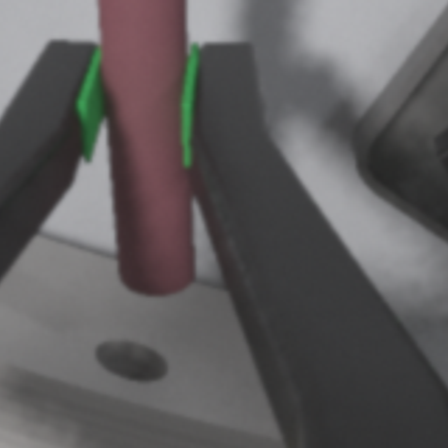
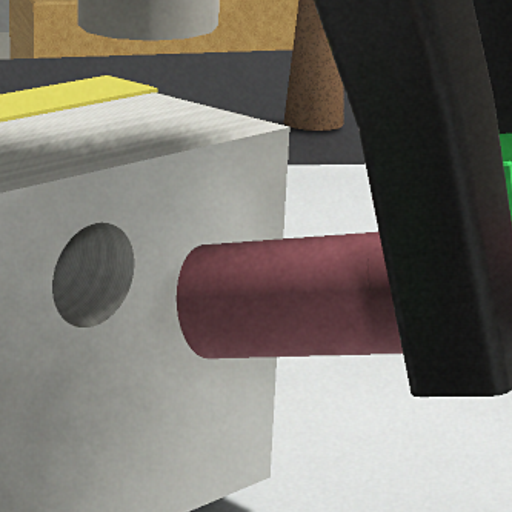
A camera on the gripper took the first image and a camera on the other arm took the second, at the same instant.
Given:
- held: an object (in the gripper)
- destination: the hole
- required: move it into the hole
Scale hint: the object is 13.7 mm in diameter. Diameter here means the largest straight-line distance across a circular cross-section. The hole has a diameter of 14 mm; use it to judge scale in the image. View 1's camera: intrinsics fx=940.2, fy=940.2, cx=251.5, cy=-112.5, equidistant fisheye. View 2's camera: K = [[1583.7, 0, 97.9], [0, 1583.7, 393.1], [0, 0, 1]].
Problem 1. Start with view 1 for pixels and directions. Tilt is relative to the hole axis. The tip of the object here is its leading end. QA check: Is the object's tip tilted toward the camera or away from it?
The tip is tilted 15° away from the camera.
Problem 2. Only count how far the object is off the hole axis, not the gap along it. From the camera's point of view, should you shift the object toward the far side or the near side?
The far side
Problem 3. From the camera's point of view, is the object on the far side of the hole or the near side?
The near side
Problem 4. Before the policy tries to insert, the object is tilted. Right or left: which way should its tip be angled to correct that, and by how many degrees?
Left, 15 degrees
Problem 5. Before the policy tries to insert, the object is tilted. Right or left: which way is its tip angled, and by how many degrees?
Right, 15 degrees
